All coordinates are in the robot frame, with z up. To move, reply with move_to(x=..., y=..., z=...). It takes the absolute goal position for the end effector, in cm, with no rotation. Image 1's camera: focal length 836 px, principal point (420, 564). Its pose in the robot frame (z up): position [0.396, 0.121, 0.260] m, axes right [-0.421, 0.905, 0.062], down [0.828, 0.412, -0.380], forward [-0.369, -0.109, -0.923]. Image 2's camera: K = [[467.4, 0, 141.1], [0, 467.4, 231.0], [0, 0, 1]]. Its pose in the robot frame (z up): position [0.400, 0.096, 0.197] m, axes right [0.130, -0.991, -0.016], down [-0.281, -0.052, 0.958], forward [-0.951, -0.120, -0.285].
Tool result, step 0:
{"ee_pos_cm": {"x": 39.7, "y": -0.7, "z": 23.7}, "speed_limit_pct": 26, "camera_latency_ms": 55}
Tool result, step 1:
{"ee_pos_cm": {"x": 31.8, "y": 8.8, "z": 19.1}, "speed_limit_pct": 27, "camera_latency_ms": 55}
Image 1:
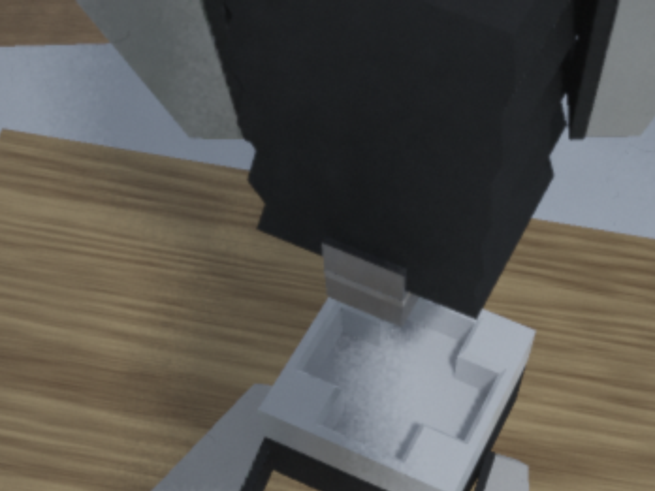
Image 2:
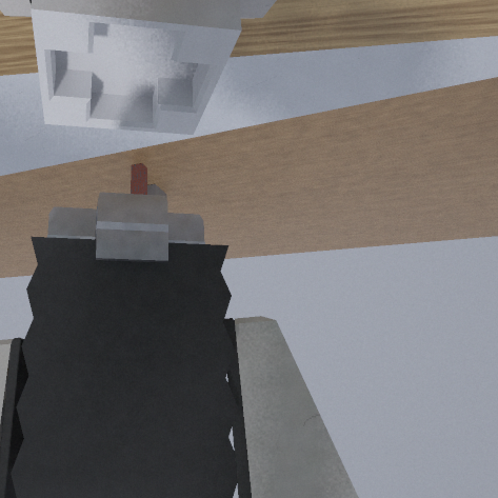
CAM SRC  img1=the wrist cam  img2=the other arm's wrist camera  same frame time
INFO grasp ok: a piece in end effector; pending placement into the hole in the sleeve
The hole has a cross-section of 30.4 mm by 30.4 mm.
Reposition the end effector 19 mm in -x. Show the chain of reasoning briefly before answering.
Now at {"x": 31.8, "y": 8.8, "z": 19.1}
Move by {"x": -1.9, "y": 0.0, "z": 0.0}
x: 31.8 - 1.9 = 29.9
y: 8.8 + 0.0 = 8.8
z: 19.1 + 0.0 = 19.1
Final answer: move_to(x=29.9, y=8.8, z=19.1)
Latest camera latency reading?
55 ms
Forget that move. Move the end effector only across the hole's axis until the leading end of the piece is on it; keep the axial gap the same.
move_to(x=31.9, y=8.8, z=19.1)
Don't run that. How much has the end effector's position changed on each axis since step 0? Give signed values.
{"x": -7.9, "y": 9.5, "z": -4.6}
